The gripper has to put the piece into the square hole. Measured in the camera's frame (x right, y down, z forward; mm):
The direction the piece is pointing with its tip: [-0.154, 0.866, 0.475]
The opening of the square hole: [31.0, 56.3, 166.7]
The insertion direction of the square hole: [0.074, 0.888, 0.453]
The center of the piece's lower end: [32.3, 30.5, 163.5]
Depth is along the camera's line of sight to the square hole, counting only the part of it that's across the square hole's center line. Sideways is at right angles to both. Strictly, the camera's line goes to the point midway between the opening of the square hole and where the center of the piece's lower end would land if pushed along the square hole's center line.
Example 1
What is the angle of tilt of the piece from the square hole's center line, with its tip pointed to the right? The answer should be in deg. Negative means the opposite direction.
-13
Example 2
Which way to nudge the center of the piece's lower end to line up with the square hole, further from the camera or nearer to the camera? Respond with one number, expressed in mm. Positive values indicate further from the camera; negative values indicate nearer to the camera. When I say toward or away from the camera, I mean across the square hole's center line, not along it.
-9.3
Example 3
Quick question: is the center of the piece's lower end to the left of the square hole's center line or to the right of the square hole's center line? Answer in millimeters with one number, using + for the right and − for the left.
1.5
